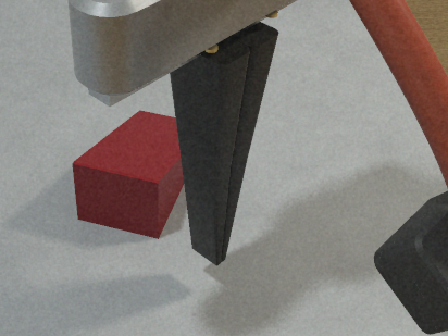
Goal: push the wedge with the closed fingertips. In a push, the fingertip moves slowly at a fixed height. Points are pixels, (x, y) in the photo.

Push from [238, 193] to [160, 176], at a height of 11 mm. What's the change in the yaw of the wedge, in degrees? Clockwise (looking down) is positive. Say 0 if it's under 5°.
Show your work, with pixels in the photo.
In the photo, it goes mostly left.
The center of mass is at [139, 168].
The push's line passes through the center of mass.
Pushing left, through the center of mass, slides it with almost no turn.
Answer: 0
